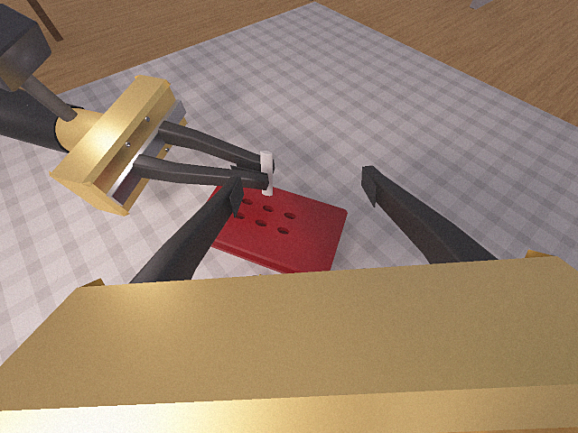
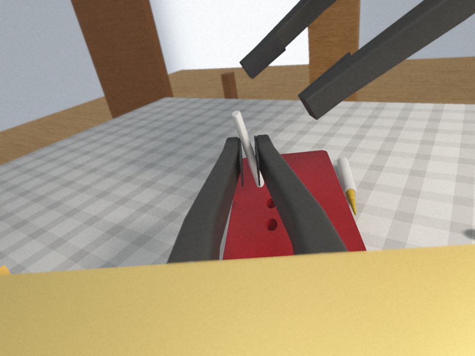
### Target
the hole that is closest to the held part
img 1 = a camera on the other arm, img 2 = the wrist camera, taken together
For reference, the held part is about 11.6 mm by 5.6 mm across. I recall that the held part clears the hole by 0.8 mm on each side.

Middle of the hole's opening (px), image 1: (268, 208)
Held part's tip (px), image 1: (267, 194)
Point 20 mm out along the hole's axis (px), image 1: (267, 198)
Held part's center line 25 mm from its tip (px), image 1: (266, 175)
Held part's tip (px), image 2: (260, 183)
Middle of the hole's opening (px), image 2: (271, 203)
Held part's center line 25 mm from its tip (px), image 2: (249, 152)
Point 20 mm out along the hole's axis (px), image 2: (268, 179)
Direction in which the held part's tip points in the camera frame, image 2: [0.32, 0.83, 0.46]
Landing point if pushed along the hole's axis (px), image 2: (263, 205)
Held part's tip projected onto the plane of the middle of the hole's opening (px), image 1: (268, 203)

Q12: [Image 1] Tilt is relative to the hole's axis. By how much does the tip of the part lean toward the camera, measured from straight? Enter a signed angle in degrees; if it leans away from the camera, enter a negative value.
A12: 9.1°

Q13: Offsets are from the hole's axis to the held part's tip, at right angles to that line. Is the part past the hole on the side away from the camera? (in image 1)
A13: Yes

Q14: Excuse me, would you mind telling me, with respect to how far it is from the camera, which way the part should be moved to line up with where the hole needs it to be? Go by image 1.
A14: Nearer the camera
